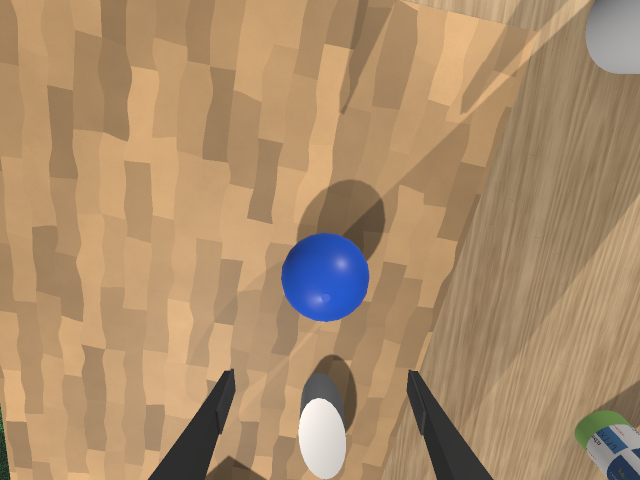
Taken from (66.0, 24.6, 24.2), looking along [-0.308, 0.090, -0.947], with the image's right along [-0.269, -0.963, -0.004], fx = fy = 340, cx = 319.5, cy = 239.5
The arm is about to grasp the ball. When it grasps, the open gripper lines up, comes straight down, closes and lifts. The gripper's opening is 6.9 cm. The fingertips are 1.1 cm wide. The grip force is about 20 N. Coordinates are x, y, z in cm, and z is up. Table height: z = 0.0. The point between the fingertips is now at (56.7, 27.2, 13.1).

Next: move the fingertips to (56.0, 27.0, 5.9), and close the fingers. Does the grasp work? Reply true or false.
false
